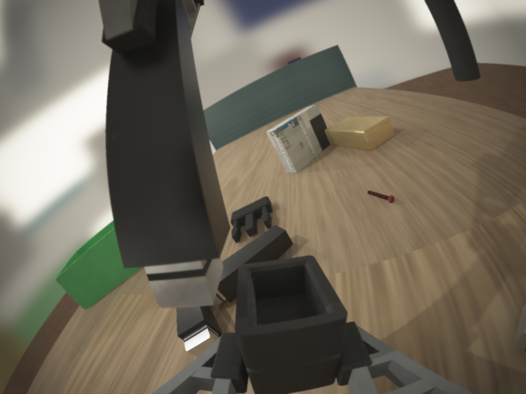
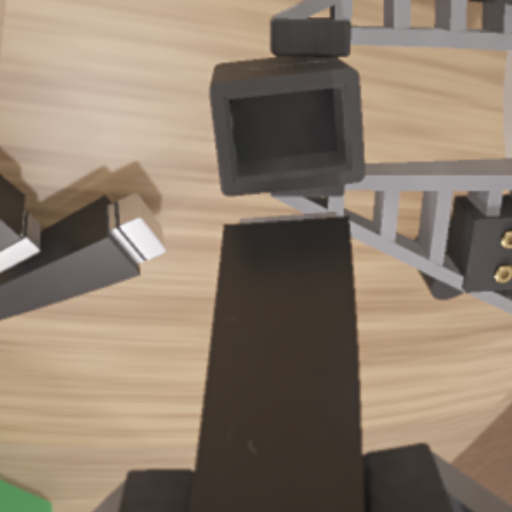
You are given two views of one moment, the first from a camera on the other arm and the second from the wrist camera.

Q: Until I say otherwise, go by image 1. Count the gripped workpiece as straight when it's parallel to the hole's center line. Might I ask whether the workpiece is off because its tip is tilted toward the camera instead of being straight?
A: Yes

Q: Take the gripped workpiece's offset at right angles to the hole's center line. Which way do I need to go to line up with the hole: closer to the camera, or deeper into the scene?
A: Closer to the camera.

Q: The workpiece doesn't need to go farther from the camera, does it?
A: No, it doesn't.

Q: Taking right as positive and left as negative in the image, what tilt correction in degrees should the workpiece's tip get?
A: -2°

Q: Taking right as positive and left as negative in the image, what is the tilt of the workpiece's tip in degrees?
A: 2°

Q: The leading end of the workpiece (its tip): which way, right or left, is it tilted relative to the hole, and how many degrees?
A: Right, 2°

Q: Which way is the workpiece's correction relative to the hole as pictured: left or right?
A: Right

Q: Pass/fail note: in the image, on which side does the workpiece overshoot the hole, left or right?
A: Left

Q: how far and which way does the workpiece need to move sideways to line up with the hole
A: 18 mm right
